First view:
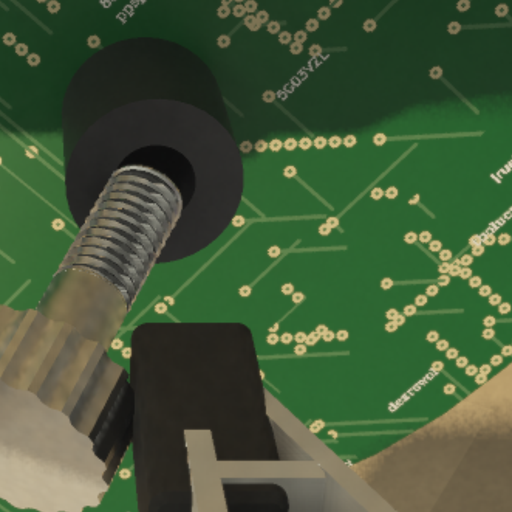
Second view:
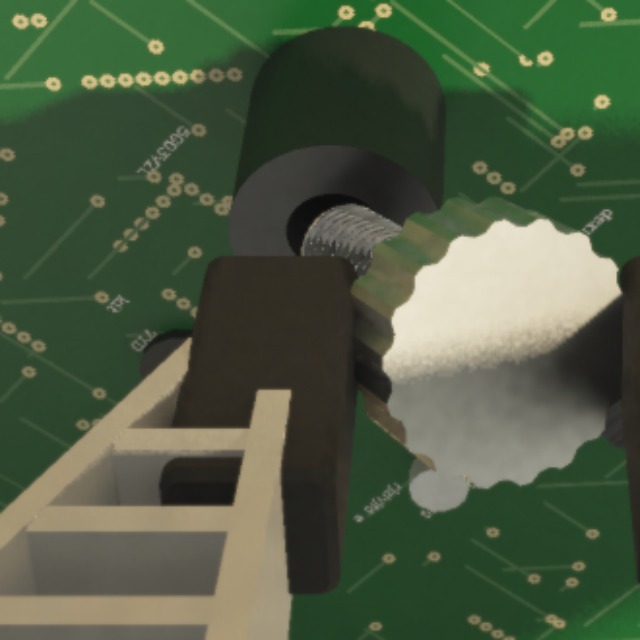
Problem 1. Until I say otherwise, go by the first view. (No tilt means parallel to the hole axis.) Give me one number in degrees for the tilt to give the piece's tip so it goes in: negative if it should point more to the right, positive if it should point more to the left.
+28°
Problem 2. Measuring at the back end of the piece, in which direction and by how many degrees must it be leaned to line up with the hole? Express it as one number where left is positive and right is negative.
-28°
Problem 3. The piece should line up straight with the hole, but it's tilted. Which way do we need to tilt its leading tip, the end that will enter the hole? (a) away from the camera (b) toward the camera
a
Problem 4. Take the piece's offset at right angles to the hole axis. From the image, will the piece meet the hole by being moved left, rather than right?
No
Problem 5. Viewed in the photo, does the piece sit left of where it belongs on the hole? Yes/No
Yes
